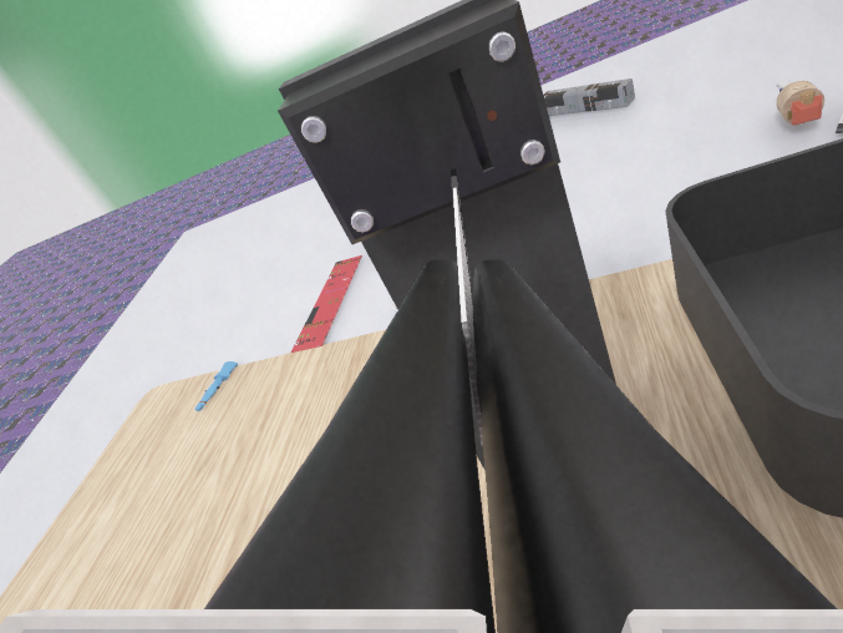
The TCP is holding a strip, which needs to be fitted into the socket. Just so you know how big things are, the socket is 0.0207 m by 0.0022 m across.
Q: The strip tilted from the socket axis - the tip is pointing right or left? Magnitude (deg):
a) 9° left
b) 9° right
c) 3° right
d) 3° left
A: c
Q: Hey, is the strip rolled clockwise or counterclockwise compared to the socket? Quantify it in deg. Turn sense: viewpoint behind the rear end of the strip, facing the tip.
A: 13° clockwise
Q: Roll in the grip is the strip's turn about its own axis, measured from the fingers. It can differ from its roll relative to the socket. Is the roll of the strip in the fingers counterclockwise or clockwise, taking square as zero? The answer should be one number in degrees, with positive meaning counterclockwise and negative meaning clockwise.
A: 9
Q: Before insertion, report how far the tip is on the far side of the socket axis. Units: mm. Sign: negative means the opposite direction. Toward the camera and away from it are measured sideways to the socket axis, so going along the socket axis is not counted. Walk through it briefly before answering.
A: Tip at (460, 217), socket at (472, 123)
Gap along the axis ≈ 14.4 mm
Pushed straight in, it lands at (453, 189)
Its miss has a component of 55.3 px to the far side
Scale that way ≈ 4.62 px/mm
Offset = 55.3 / 4.62 = 12.0 mm
So: 12.0
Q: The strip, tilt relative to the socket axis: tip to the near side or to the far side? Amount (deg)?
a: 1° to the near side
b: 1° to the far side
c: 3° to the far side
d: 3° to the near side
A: c
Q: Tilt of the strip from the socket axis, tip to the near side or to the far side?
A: Far side
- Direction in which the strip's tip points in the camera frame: [0.00, -0.55, 0.83]
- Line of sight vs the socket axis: 17°
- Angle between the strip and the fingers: 0°
